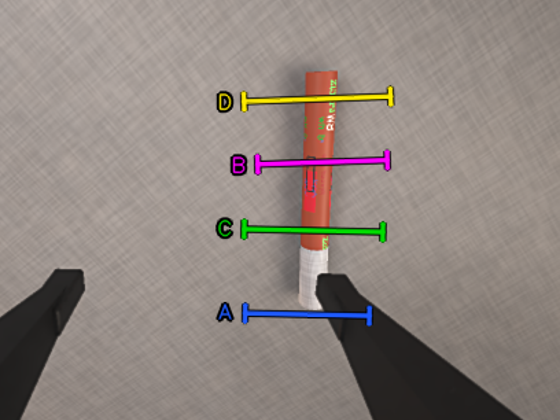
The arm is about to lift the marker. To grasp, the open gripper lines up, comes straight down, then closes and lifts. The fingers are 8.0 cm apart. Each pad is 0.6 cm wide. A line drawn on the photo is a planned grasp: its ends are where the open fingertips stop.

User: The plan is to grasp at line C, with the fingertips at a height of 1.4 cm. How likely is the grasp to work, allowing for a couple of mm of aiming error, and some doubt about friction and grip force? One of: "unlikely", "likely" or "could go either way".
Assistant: unlikely
